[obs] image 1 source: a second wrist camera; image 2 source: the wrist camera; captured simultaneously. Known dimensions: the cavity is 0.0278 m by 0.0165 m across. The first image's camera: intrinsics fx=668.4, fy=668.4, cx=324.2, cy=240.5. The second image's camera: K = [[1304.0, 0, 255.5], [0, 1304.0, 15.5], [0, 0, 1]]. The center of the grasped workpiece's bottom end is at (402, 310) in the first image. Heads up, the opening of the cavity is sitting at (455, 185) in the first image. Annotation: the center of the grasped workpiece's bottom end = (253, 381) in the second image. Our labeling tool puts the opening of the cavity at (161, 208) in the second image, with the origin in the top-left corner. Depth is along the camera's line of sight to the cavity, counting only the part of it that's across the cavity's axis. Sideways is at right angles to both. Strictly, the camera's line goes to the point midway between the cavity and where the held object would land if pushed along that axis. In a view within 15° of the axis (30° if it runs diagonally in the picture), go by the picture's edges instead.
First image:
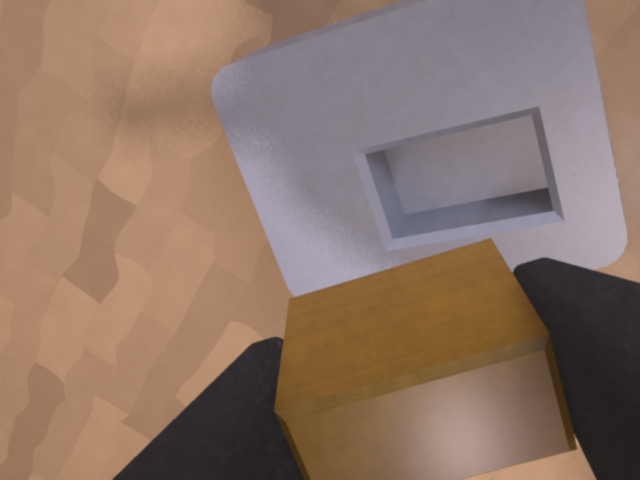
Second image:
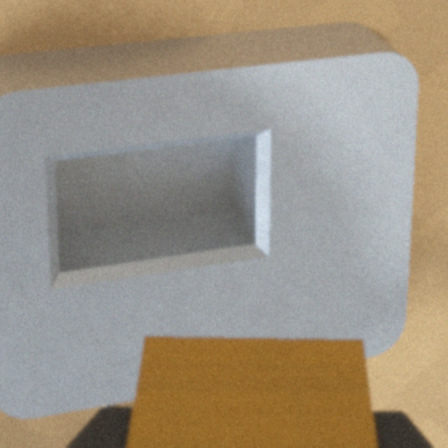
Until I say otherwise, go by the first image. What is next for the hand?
Tilt the grasped workpiece's rear end 15.0 deg to the left and 11.1 deg further from the camera, pivoting on its leading end. Then push it straight in.
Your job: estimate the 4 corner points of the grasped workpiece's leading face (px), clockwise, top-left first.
(298, 299), (484, 243), (505, 322), (327, 372)
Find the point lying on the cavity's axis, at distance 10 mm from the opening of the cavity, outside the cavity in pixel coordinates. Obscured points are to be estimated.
(446, 210)
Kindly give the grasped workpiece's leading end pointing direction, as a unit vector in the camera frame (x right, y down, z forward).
[0.01, -0.37, 0.93]
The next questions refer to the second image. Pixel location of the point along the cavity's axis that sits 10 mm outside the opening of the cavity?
(180, 242)
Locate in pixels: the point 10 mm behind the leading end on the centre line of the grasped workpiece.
(252, 439)
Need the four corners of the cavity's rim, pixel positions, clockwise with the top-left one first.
(56, 165), (260, 140), (258, 248), (61, 278)
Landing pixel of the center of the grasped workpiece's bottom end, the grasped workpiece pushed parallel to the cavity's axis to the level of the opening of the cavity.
(161, 216)
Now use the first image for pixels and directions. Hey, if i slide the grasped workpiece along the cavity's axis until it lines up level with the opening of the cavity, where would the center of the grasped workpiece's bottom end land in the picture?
(453, 178)
